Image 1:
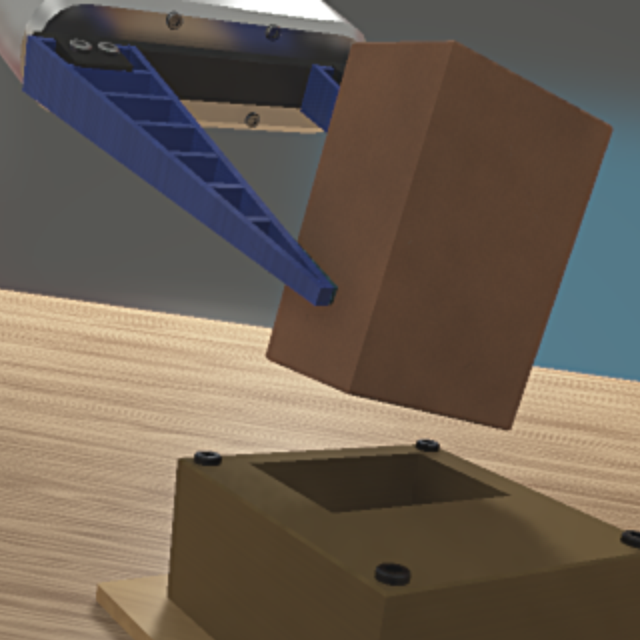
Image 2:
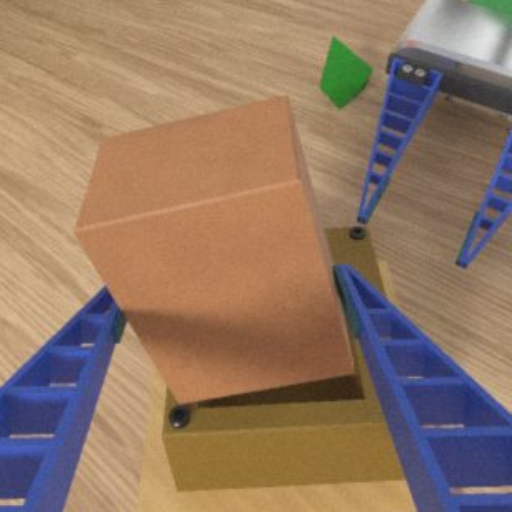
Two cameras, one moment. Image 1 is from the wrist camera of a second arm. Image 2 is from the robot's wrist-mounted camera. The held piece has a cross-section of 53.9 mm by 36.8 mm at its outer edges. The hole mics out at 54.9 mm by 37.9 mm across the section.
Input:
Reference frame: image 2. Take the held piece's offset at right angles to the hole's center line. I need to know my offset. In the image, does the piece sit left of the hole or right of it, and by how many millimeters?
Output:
Left of it, 4 mm
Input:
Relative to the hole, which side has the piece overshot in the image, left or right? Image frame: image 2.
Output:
Left
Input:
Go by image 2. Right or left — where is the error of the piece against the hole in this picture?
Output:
Left
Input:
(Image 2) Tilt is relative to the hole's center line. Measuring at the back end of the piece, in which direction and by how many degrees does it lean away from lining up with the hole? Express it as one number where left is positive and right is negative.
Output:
+11°
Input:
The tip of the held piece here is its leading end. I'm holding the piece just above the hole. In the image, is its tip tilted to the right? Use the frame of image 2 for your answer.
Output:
Yes
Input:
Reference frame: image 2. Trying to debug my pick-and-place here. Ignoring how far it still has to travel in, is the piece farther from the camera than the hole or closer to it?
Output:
Closer
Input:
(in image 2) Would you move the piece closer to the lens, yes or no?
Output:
No
